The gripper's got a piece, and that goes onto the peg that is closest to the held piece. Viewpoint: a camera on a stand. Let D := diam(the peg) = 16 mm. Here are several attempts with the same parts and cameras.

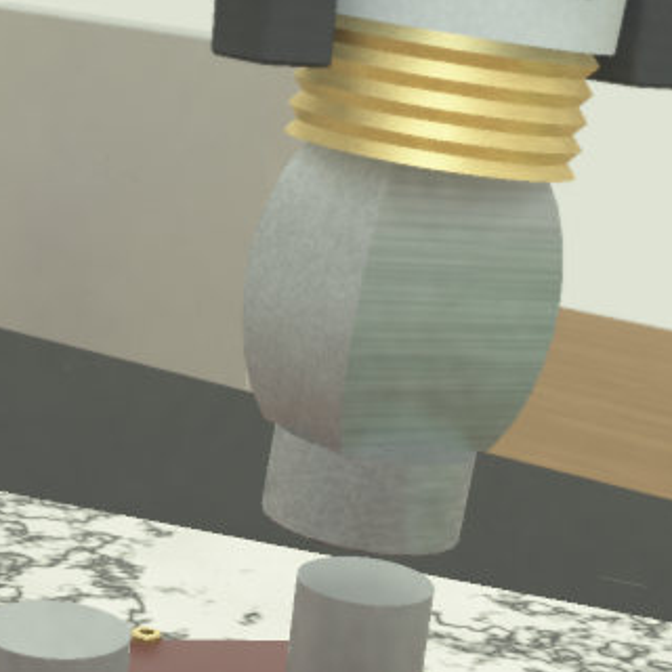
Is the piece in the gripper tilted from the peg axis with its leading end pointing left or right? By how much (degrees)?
3° left
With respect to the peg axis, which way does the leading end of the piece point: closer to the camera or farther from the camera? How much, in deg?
2° closer
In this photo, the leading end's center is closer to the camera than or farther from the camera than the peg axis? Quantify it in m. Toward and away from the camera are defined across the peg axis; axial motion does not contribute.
0.002 m closer
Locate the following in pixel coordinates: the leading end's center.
(359, 522)
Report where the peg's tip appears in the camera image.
(365, 580)

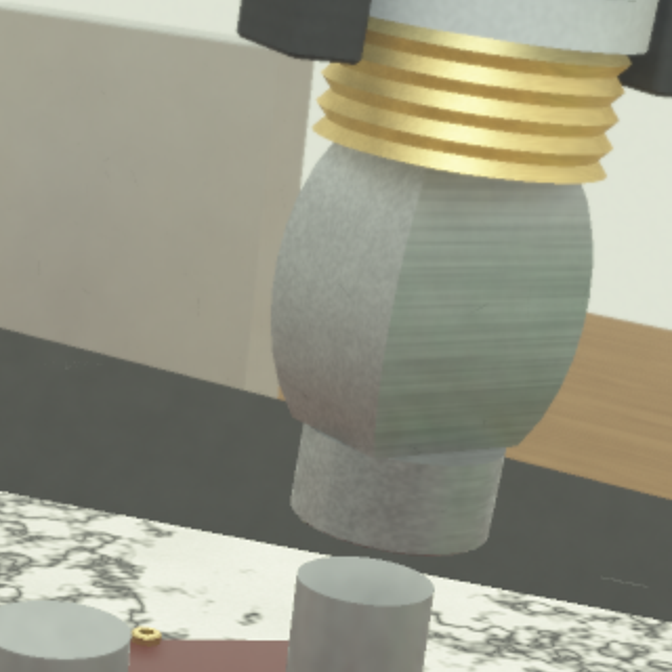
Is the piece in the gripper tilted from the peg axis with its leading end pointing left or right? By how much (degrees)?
3° left
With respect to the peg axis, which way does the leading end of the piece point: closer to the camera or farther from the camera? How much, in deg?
1° farther
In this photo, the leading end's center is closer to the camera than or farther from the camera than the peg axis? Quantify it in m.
0.001 m closer
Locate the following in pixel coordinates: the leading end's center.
(388, 519)
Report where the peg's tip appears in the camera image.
(365, 580)

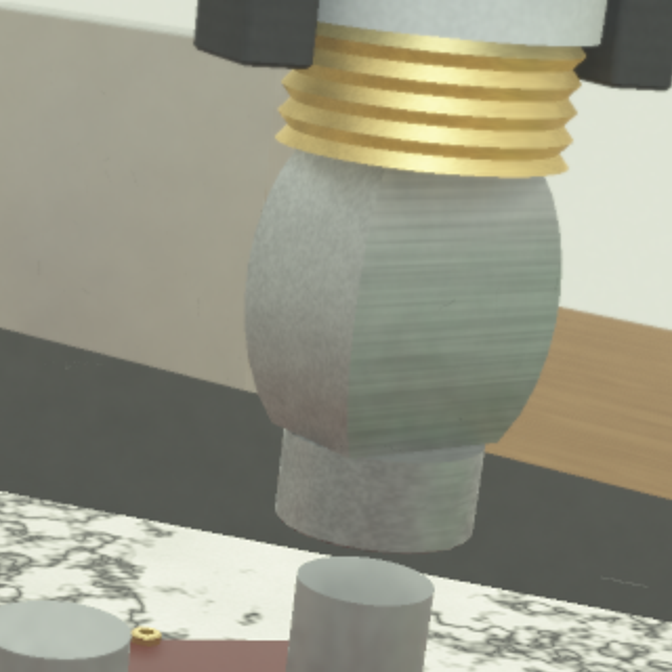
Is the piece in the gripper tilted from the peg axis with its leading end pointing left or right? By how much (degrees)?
0°
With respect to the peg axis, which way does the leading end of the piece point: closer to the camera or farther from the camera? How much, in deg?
0°
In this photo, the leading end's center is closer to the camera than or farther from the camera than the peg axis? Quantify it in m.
0.000 m
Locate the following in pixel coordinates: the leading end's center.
(373, 520)
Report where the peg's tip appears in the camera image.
(365, 580)
